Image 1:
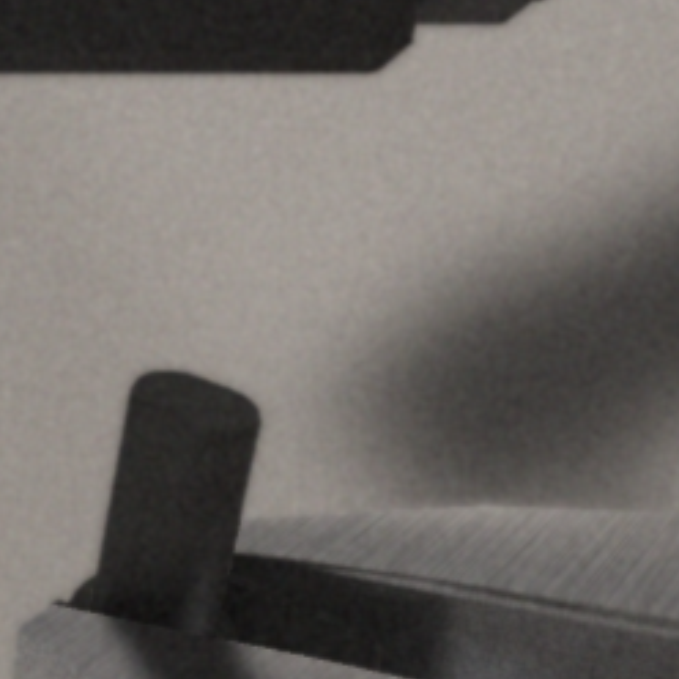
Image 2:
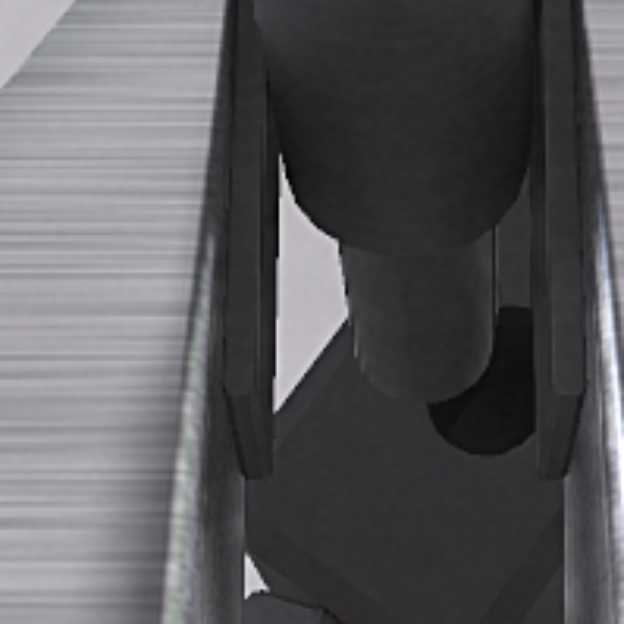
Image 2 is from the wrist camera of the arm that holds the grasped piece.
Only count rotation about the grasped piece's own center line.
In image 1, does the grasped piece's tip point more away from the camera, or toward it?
toward
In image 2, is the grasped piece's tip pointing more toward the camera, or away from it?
away
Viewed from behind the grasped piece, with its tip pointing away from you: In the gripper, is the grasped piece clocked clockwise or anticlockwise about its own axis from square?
clockwise
